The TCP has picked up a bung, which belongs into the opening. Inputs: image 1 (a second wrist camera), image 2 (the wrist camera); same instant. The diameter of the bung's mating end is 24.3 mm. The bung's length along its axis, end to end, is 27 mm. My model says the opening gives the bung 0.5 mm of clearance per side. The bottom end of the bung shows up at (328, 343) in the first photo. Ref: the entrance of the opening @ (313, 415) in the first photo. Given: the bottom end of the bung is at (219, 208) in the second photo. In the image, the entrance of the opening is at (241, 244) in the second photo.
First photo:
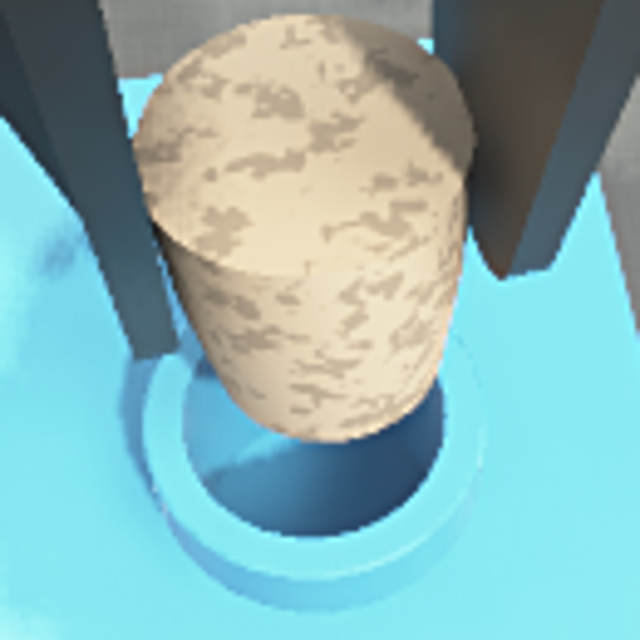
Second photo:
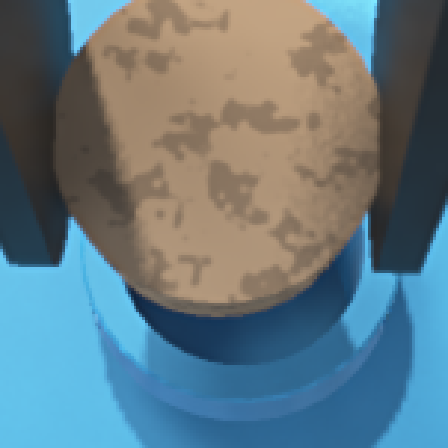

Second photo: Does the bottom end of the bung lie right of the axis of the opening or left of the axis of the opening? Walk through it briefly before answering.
Leading end at (219, 208), opening at (241, 244)
Gap along the axis ≈ 12.6 mm
Pushed straight in, it lands at (220, 248)
Its miss has a component of 20.7 px left
Scale that way ≈ 9.87 px/mm
Offset = 20.7 / 9.87 = 2.1 mm
Answer: Left

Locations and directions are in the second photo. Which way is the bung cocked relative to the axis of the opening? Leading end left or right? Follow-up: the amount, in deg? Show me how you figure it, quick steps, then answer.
Leading end at (219, 208)
20 mm back along its center line: (219, 159)
If it were straight, that would be at (217, 130)
The difference has a component of 1.4 px right
At about 12.24 px/mm, that's 1.4 / 12.24 = 0.1 mm
Its rear end leans asin(0.1 / 20) = 0° that way
Answer: 0 deg

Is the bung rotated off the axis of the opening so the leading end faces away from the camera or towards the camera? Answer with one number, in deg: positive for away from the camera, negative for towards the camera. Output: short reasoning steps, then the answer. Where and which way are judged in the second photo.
If it were straight, the bung would be seen about 19° from end-on
It's seen about 12° from end-on
Its rear end leans 19 - 12 = 7° towards the camera, so its leading end points away from the camera
Answer: 7
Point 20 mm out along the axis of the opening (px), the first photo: (302, 312)
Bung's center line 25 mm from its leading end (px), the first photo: (304, 156)
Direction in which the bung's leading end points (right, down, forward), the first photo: [0.07, 0.52, 0.85]
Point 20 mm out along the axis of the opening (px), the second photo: (242, 177)
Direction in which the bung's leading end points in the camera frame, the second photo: [-0.02, 0.09, 1.00]
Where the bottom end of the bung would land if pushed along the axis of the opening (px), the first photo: (333, 406)

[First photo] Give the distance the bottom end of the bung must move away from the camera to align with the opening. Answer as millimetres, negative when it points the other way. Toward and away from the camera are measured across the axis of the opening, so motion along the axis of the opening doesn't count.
-0.8

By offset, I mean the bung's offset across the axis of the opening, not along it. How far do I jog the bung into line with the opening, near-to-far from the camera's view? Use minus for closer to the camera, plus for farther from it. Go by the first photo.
-0.8 mm
